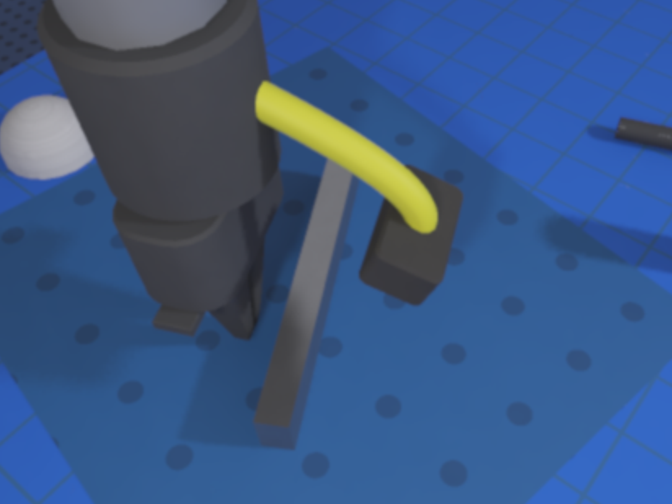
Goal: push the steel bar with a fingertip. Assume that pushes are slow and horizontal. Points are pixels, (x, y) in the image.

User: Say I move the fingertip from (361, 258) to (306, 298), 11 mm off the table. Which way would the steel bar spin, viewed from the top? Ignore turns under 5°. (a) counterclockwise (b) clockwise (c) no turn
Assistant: c
